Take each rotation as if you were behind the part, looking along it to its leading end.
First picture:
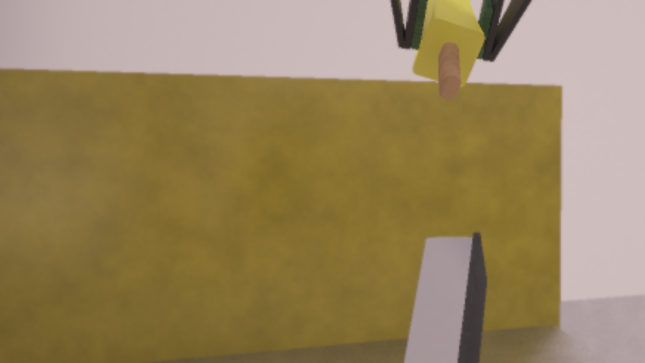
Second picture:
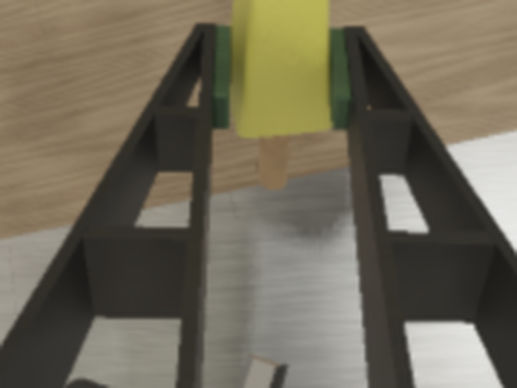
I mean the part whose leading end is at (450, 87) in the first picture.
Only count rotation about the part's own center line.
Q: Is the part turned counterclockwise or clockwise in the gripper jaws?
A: counterclockwise
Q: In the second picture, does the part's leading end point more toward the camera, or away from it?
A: away
